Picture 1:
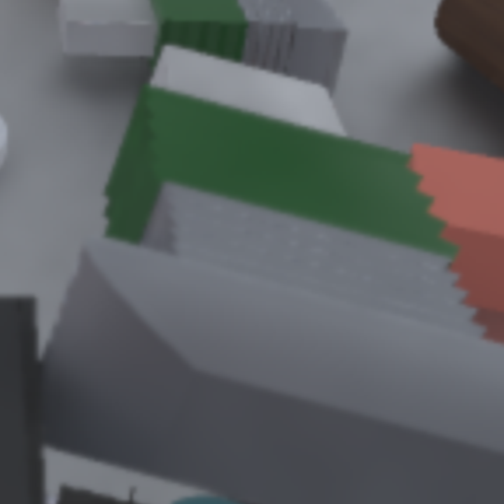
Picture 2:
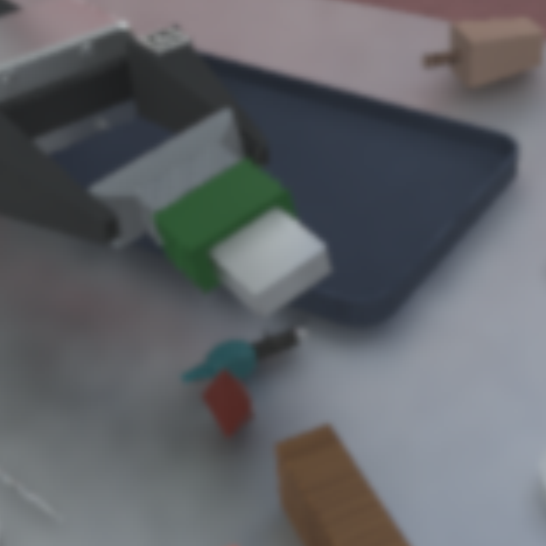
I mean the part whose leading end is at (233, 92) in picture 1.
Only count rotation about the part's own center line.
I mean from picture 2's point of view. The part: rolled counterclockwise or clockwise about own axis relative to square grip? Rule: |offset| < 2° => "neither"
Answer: Counterclockwise
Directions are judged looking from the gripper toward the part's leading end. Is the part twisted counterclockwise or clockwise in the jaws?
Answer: Clockwise
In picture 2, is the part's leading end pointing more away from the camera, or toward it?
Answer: Toward
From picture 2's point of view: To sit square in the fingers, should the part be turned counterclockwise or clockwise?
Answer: Clockwise
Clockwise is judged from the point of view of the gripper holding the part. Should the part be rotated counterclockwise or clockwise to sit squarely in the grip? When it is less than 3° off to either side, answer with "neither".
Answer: Counterclockwise
